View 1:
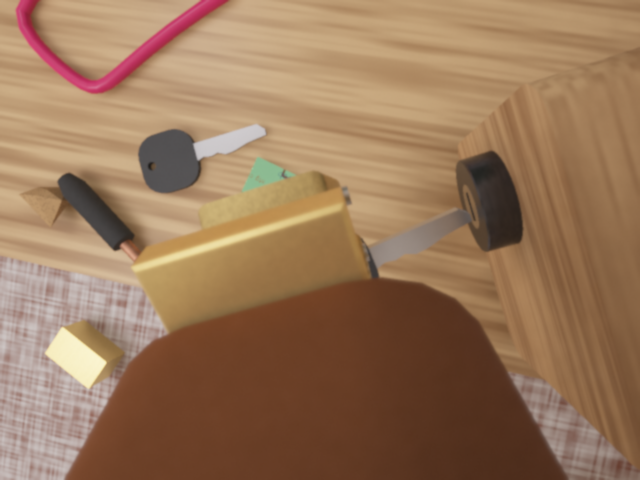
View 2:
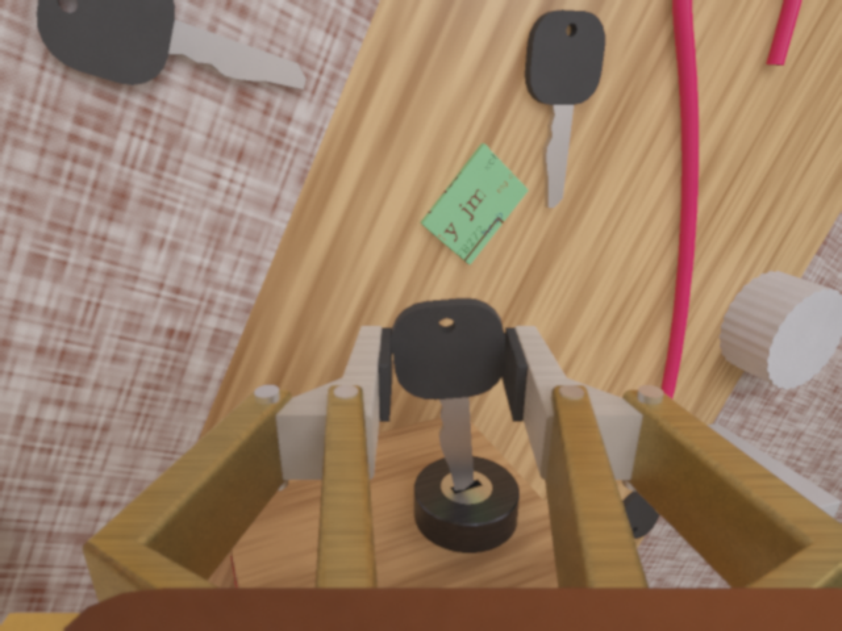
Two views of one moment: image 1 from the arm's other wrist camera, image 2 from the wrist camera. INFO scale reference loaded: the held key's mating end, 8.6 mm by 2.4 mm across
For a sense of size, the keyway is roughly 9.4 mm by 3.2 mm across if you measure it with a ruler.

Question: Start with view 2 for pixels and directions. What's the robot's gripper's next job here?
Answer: Tilt the held key's tail end 4.2° to the right and 7.6° further from the camera, pivoting on its tip. Roll it 23.2° anticlockwise, as seen from its tail end. Move the held key 2.2 mm to the right and 1.9 mm further from the camera. Then guide it straight in.

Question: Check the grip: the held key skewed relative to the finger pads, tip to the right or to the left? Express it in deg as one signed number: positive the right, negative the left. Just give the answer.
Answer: 5.4

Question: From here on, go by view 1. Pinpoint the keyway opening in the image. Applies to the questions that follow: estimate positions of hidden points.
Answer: [470, 206]

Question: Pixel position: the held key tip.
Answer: [469, 216]

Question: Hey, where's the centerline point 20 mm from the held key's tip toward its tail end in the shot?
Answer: [411, 241]

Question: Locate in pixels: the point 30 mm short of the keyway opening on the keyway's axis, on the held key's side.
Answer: [379, 233]

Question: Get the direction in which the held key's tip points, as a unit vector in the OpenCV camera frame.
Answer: [0.91, -0.40, -0.07]

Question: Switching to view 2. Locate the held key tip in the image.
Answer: [458, 486]

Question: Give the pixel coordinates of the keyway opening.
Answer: [466, 486]

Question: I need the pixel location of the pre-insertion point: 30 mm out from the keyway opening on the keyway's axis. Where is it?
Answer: [469, 397]

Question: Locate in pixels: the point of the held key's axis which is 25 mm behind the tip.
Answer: [453, 419]

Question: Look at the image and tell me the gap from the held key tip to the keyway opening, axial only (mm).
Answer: 1.4

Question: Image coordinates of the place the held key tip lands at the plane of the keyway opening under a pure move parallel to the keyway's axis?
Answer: [458, 490]

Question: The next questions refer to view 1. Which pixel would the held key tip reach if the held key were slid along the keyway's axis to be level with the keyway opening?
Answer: [473, 214]

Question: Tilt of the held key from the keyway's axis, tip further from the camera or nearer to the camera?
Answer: further

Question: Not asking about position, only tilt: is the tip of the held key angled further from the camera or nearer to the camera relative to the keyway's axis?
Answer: further
